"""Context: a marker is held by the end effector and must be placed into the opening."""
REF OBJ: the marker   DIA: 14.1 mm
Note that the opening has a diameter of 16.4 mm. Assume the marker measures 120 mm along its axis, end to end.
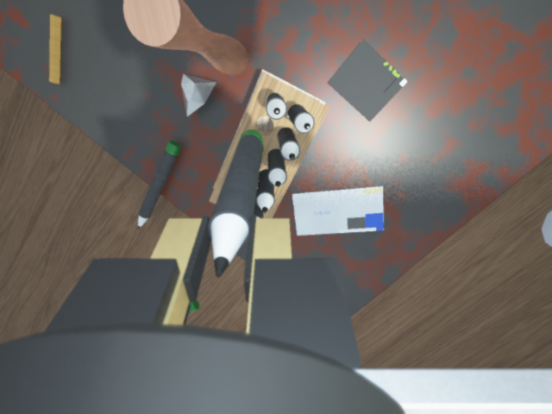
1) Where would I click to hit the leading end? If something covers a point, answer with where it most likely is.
(251, 140)

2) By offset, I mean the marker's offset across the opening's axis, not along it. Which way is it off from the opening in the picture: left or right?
Left

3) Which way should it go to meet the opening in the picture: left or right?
Right

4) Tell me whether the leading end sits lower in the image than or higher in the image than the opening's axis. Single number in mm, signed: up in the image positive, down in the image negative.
1.9

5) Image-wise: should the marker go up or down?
Down

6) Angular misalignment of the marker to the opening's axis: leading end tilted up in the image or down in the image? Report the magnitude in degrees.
Up, 6°

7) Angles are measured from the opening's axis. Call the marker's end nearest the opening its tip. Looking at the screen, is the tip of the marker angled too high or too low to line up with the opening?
Too high

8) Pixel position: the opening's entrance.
(264, 126)

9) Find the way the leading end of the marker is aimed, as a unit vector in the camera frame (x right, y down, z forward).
[0.00, -0.50, 0.87]

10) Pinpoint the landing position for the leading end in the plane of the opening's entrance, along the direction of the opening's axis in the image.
(256, 123)

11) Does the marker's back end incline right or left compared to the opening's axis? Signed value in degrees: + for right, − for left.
-1

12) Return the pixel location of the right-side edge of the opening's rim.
(274, 126)

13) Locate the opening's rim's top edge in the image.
(264, 116)

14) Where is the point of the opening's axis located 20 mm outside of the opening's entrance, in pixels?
(264, 129)

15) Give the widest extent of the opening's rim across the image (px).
19 px

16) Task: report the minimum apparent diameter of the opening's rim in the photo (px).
19 px

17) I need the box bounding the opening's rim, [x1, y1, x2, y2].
[255, 116, 274, 135]

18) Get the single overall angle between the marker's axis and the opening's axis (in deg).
6°
